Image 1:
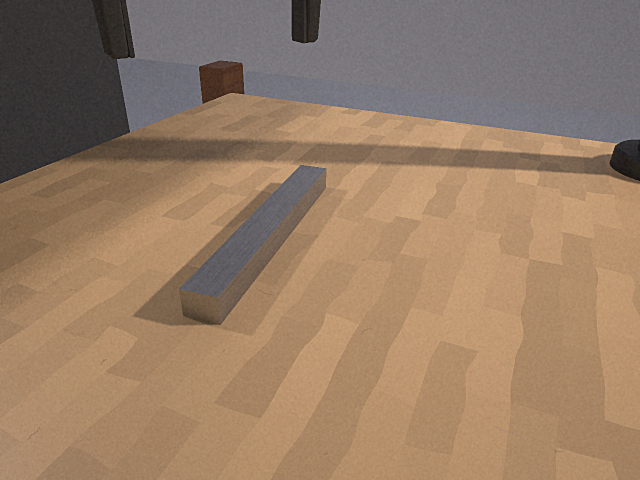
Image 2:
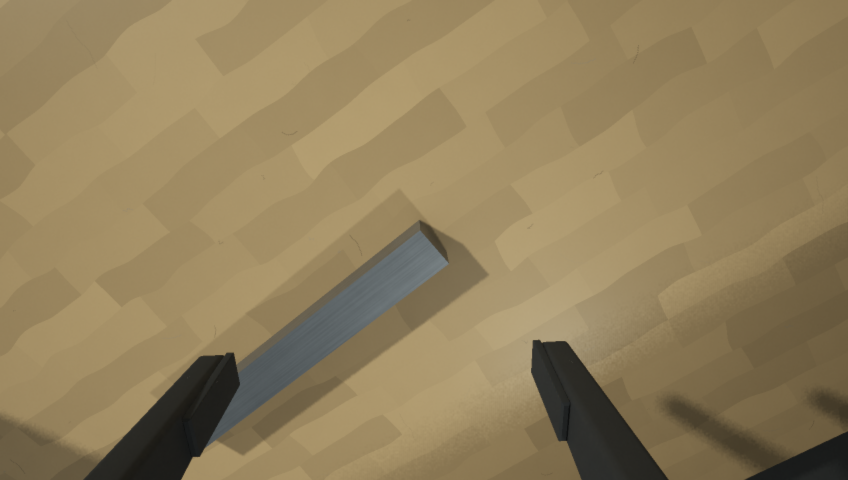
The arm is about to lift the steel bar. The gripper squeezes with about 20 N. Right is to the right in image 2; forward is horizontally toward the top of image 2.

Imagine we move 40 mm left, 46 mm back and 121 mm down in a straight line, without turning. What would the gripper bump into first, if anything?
Nothing
